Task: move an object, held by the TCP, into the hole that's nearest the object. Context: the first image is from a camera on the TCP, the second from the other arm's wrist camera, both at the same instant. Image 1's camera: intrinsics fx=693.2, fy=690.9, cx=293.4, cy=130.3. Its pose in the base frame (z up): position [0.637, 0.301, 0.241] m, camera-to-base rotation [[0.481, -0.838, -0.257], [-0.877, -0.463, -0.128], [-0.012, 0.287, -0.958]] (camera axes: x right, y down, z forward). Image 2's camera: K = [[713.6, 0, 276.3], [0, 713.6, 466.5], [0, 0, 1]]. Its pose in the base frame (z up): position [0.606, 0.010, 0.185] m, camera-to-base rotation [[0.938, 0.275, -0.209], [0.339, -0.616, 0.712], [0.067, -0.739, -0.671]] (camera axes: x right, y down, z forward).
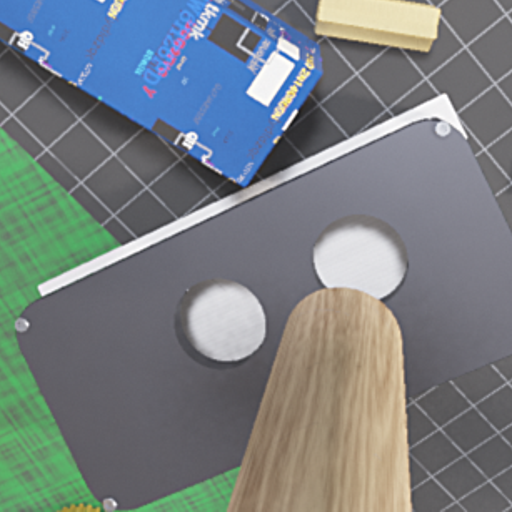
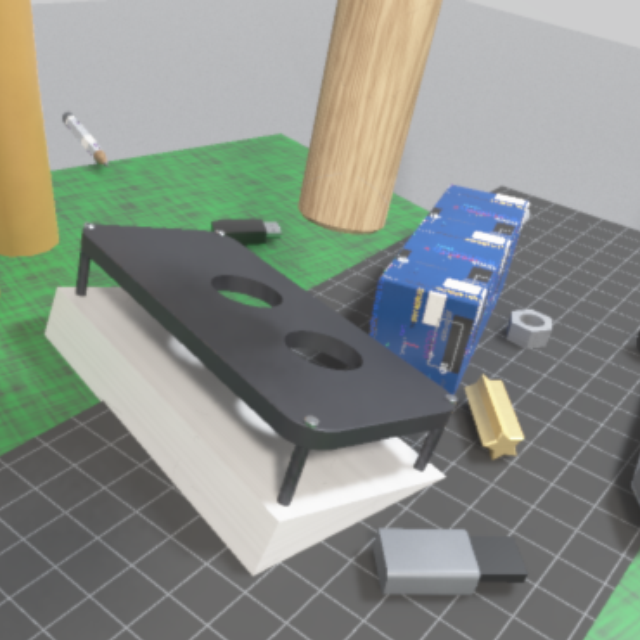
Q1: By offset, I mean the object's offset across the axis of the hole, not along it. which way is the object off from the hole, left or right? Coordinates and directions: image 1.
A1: left
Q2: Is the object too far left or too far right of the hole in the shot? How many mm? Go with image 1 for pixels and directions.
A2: Left, 1.9 mm
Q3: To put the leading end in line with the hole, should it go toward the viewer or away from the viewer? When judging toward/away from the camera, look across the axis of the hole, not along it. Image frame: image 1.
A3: Toward
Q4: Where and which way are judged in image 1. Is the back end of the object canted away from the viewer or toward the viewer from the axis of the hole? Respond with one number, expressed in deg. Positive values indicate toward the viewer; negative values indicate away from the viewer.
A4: -5
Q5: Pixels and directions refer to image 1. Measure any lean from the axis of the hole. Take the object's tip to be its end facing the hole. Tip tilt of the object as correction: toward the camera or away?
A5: As correction, the tip should be tilted 5° away from the camera.
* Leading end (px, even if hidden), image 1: [342, 338]
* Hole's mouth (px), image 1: [359, 261]
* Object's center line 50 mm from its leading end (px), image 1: [327, 459]
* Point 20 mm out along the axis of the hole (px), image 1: [357, 279]
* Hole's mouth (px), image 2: [323, 349]
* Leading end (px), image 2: [339, 221]
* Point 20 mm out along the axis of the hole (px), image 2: [340, 300]
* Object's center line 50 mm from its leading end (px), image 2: [377, 55]
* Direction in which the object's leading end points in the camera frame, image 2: [-0.18, 0.81, 0.56]
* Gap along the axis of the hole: 46.2 mm
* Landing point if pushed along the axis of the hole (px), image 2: [301, 342]
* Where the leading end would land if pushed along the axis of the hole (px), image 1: [350, 287]
